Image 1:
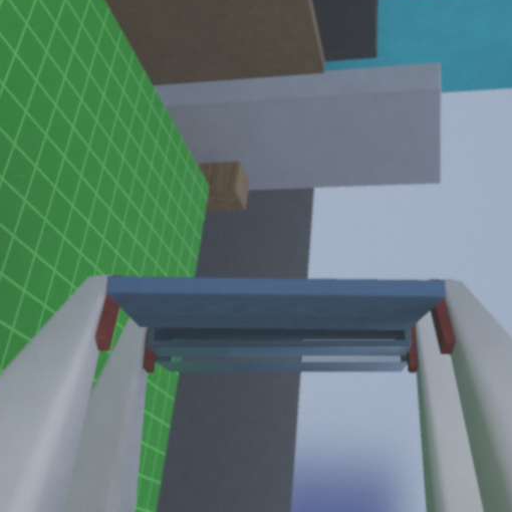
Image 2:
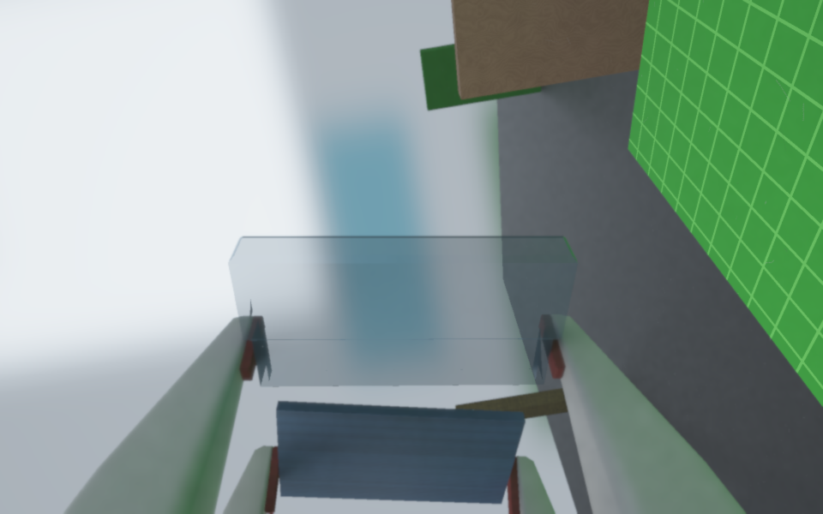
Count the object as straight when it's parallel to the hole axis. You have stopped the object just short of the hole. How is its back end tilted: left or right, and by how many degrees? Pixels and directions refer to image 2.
Left, 4°

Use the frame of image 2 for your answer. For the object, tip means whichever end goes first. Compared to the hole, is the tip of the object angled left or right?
Right.

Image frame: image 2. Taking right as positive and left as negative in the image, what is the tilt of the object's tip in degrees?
4°
